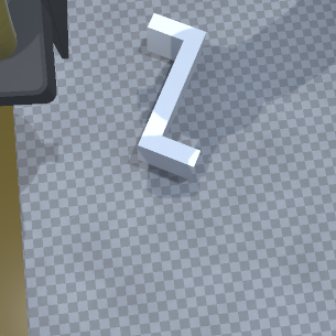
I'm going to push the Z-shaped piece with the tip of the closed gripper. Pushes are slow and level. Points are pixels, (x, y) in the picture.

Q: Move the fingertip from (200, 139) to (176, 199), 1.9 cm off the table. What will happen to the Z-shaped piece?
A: It slides, and turns clockwise by about 15° (seen from above).
